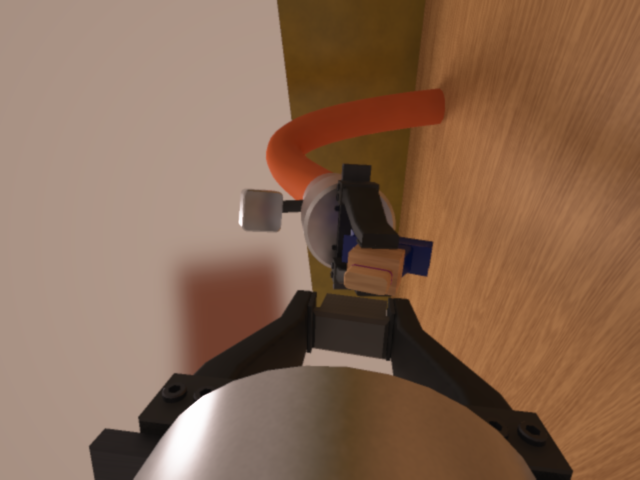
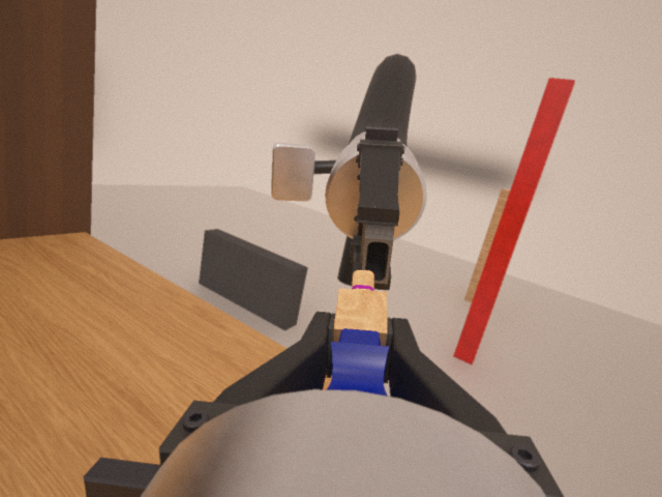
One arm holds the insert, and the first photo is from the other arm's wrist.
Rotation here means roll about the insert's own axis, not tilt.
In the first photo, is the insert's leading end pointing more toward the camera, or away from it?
toward
